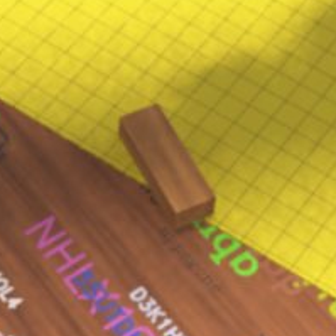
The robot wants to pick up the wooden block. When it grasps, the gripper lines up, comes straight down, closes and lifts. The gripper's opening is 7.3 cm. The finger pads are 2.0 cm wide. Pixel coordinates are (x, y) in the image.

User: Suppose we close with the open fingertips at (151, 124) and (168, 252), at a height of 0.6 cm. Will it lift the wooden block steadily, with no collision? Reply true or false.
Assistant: false
